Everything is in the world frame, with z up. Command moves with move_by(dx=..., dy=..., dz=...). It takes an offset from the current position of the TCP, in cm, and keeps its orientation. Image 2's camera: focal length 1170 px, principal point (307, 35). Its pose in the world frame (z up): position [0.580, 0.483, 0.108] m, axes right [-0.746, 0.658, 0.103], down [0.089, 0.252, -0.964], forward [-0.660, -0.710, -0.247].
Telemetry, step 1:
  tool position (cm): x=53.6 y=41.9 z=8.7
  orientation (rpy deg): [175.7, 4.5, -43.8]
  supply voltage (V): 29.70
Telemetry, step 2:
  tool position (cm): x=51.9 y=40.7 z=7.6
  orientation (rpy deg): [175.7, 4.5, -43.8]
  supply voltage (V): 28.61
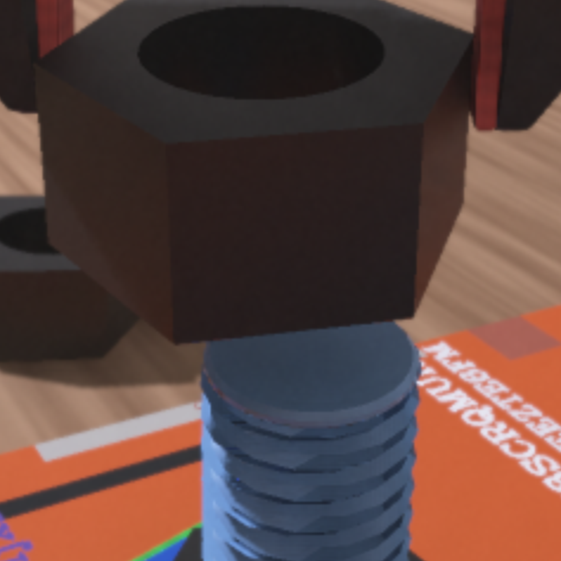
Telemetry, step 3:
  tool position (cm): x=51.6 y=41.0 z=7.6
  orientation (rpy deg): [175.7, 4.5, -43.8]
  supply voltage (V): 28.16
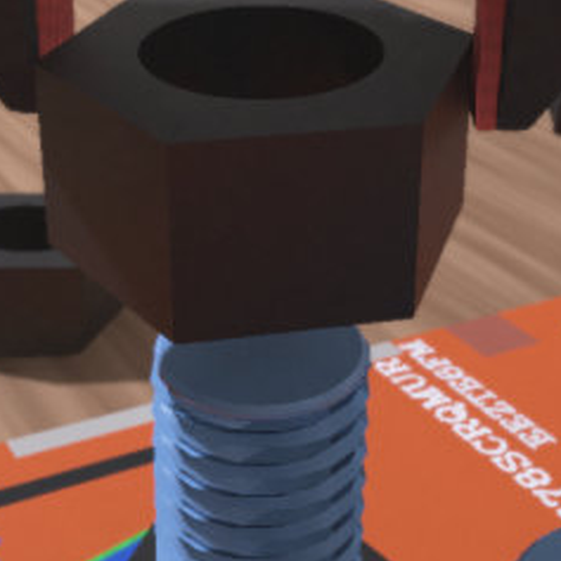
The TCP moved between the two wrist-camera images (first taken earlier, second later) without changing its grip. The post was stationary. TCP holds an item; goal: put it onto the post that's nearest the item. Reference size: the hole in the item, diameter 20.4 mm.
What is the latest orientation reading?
[175.7, 4.5, -43.8]
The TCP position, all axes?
x=51.6 y=41.0 z=7.6
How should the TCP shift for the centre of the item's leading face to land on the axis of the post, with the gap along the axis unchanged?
move_by(dx=0.1, dy=0.1, dz=0.0)
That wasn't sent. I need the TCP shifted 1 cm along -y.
move_by(dx=0.0, dy=-1.0, dz=0.0)
